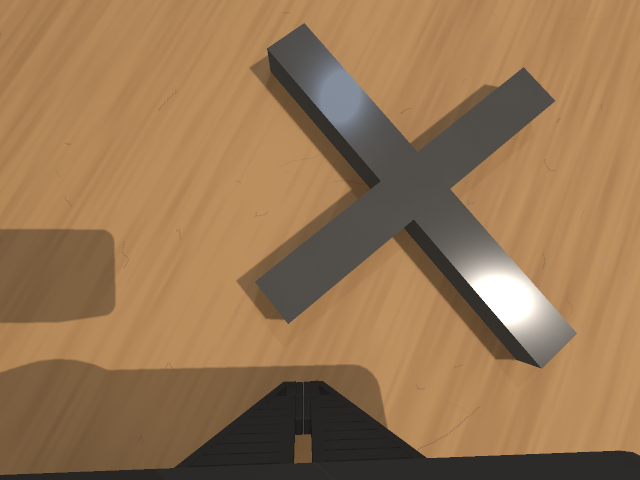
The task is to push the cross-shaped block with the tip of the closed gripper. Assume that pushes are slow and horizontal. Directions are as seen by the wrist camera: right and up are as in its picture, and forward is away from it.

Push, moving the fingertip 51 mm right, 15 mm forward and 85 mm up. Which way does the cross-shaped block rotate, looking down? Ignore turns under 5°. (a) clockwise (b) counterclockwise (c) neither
c
